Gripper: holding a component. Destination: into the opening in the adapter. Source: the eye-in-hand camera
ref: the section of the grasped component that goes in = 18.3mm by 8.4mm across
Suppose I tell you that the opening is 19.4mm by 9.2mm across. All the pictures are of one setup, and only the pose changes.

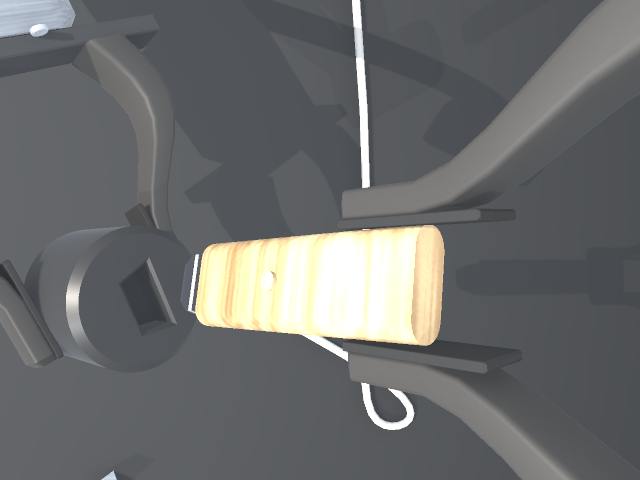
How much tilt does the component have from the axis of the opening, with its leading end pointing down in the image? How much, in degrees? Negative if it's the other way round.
2.0
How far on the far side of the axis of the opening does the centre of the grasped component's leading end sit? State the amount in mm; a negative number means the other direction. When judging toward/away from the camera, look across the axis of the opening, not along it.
6
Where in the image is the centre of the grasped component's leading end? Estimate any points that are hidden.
[191, 284]
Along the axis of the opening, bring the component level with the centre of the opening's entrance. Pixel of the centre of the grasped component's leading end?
[167, 283]
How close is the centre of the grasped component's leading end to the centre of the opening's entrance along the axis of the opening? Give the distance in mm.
12 mm

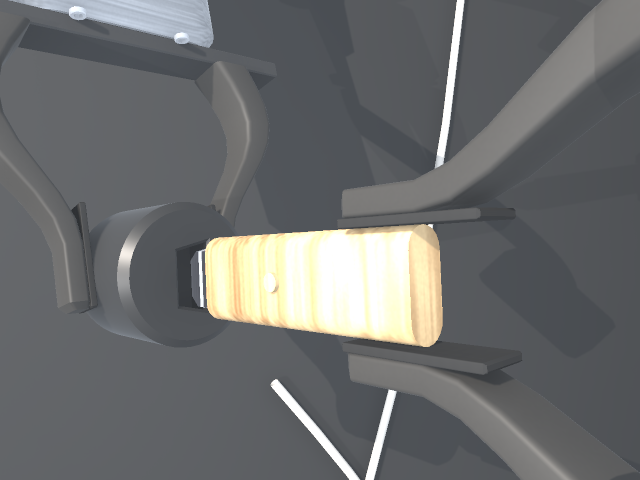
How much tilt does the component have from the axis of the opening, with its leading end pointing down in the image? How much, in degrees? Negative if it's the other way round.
0.0
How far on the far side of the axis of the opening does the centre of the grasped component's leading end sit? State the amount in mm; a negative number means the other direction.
0
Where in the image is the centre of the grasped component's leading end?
[200, 277]
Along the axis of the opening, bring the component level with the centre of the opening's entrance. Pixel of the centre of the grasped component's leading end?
[194, 277]
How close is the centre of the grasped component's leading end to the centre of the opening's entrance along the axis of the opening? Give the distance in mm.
3 mm

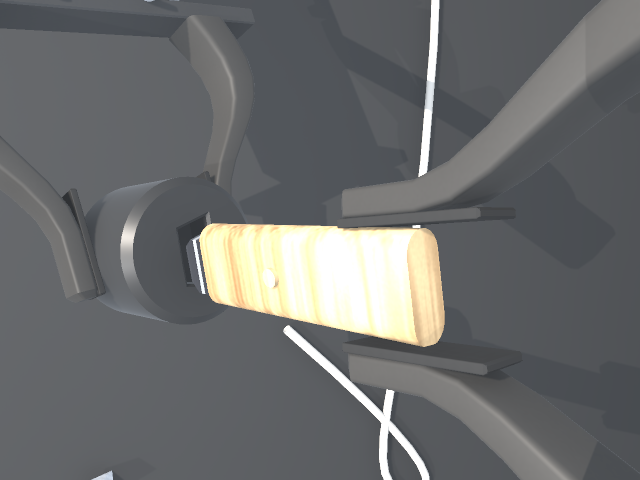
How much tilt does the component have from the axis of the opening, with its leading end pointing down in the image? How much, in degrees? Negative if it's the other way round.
-2.2
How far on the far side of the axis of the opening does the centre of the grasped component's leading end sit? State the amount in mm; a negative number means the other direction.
0
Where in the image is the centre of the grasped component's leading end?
[198, 261]
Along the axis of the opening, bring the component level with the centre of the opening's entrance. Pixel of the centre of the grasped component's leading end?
[197, 261]
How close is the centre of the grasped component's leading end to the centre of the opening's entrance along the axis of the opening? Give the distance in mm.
0 mm
